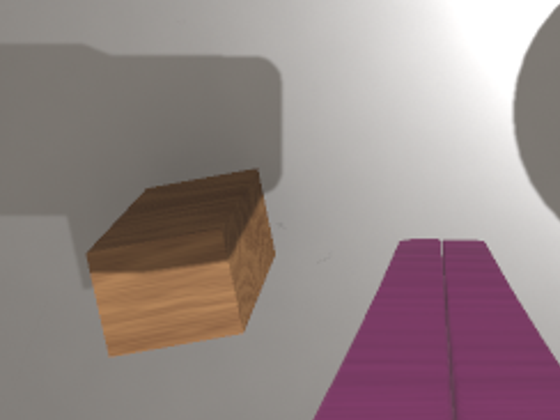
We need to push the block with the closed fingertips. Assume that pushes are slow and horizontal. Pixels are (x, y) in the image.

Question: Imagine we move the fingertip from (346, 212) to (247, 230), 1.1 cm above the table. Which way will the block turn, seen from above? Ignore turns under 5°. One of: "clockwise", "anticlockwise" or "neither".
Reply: neither
